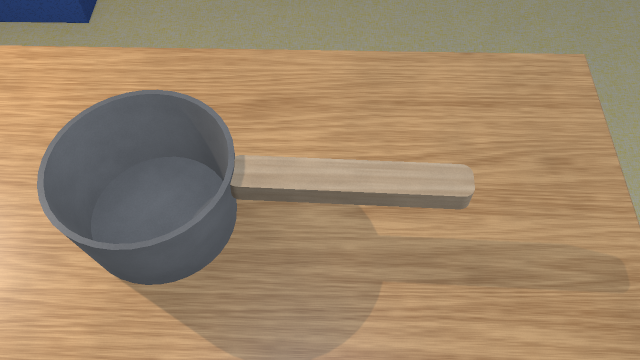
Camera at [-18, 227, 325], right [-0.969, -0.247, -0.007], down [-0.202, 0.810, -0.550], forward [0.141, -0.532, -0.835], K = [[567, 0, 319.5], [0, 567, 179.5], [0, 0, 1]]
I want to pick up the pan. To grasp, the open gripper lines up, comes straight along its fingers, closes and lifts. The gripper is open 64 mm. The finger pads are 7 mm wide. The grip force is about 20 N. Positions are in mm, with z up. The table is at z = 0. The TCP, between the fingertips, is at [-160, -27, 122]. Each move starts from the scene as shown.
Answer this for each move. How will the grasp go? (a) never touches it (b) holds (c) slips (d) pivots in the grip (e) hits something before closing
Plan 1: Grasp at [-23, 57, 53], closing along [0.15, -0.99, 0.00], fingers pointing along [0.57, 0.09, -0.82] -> d
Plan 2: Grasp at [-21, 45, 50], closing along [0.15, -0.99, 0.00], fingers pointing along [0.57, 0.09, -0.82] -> d
